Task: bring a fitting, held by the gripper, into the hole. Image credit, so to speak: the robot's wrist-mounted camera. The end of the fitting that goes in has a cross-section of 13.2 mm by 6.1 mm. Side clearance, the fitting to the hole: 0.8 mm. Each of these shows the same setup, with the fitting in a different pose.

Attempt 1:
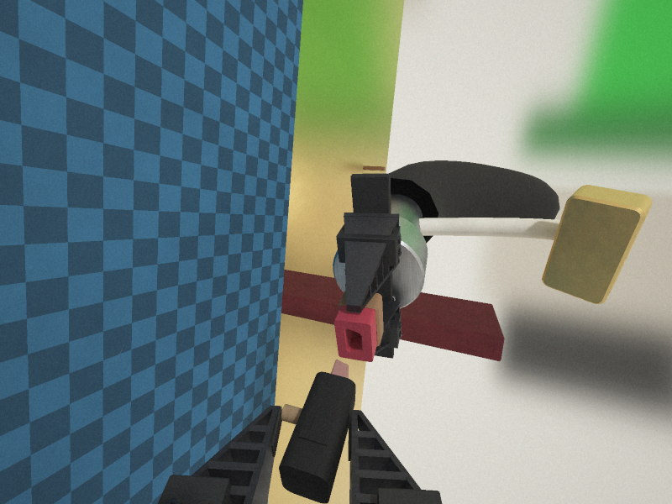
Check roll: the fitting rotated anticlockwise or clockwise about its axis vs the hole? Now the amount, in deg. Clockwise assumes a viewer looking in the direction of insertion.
Clockwise, 6.9°
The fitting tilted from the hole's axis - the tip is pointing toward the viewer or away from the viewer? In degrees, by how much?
Toward, 2.6°
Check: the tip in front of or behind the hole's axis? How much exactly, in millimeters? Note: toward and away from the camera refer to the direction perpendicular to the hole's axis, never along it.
In front, 1.6 mm
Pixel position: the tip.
x=342, y=370
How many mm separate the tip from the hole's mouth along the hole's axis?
19.7 mm

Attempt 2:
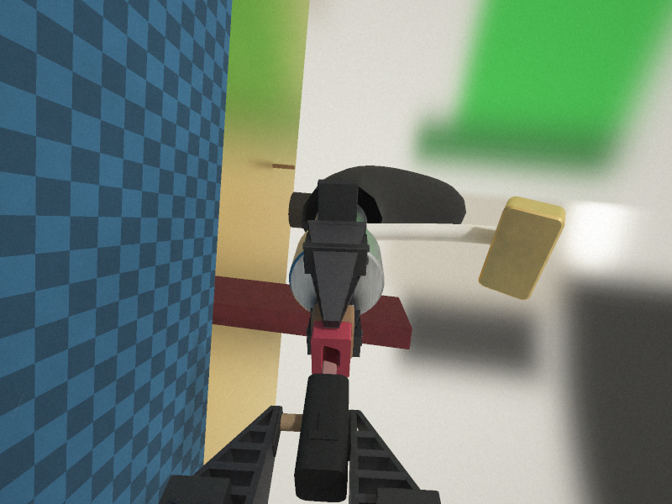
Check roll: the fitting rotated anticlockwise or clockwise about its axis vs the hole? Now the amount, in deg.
0.0°
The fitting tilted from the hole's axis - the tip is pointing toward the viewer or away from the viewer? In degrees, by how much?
0.0°
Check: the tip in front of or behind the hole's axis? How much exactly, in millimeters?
0.0 mm
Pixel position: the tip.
x=329, y=370
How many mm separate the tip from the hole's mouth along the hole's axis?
6.9 mm

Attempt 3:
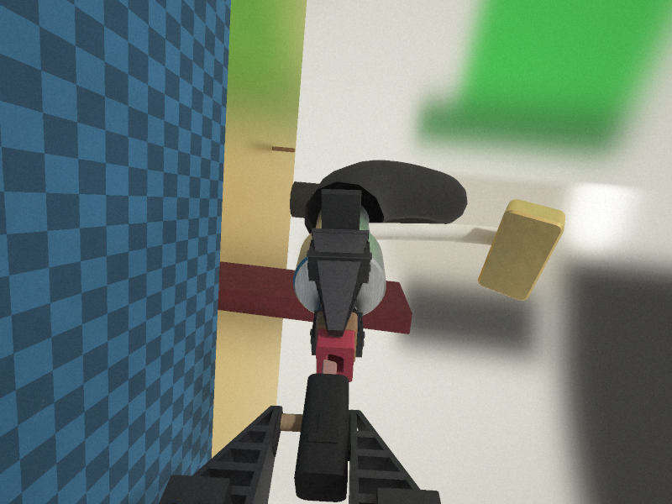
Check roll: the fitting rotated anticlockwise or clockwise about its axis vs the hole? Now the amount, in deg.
0.0°
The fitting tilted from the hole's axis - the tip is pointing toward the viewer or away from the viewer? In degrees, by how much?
0.0°
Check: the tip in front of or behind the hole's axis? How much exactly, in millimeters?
In front, 9.9 mm
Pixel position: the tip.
x=329, y=368
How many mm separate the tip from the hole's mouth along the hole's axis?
9.9 mm

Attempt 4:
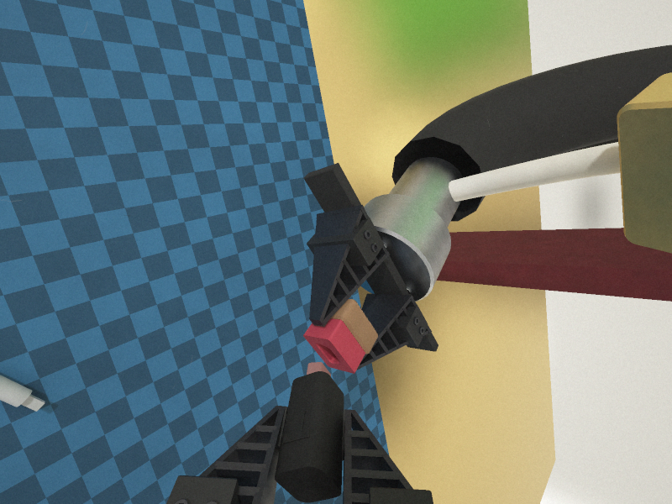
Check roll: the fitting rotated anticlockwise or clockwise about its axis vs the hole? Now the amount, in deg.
Clockwise, 0.8°
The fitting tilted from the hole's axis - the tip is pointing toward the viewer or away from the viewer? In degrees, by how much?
Away, 26.2°
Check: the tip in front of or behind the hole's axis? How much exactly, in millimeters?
In front, 2.8 mm
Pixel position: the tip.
x=320, y=370
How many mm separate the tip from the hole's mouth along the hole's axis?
9.2 mm

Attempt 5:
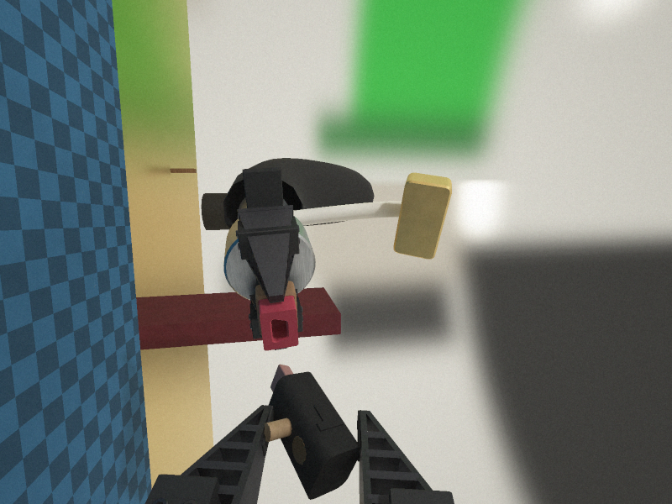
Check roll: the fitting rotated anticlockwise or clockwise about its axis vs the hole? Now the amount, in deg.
Clockwise, 22.7°
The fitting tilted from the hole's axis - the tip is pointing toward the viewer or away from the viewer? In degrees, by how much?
Toward, 0.7°
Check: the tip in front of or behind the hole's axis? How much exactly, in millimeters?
Behind, 0.5 mm
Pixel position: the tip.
x=280, y=374
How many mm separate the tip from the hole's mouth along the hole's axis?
27.2 mm

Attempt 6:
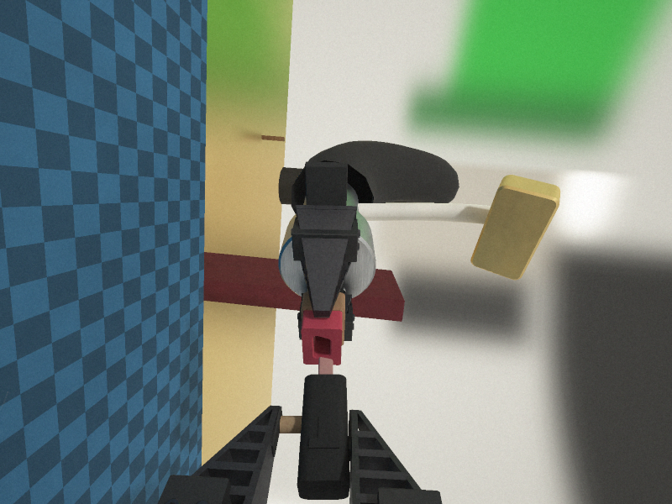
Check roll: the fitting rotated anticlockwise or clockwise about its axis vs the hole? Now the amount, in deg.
0.0°
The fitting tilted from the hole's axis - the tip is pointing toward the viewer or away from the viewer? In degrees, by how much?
Toward, 4.7°
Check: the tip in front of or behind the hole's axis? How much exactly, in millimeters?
Behind, 1.1 mm
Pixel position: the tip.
x=325, y=365
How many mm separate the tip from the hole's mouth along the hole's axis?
8.5 mm

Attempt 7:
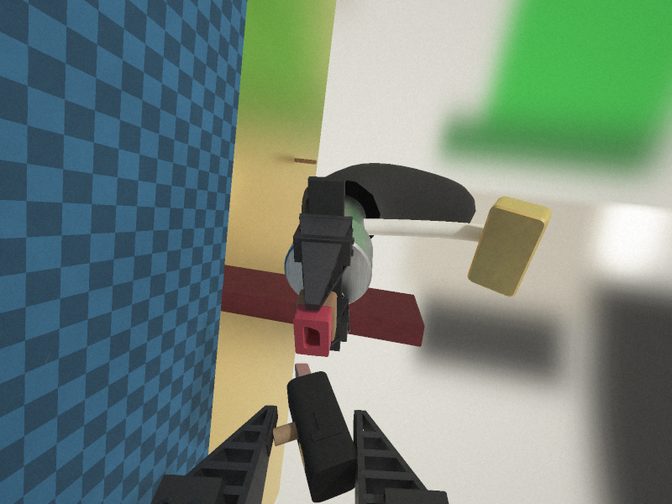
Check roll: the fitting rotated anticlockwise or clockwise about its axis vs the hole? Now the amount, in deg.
0.0°
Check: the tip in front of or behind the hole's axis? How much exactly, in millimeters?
In front, 5.0 mm
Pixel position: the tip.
x=301, y=371
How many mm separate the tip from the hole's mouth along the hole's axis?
25.4 mm

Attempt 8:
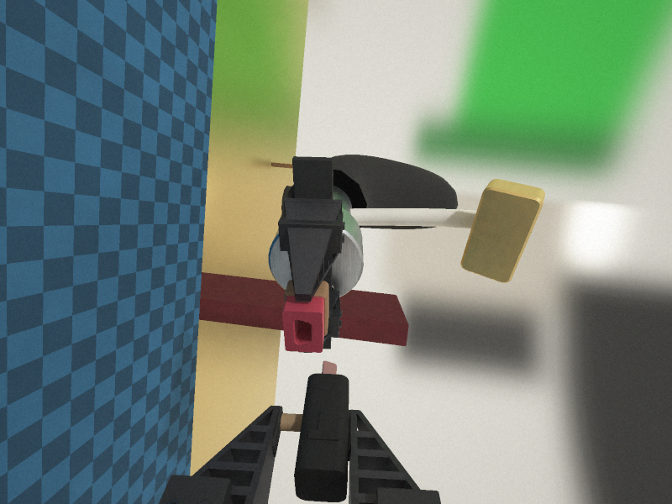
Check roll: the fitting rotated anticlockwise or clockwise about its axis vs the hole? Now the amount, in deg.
0.0°
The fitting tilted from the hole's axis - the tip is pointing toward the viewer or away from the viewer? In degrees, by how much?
0.0°
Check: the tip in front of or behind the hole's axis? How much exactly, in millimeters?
Behind, 8.6 mm
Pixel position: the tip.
x=329, y=370
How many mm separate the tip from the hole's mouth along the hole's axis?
12.7 mm
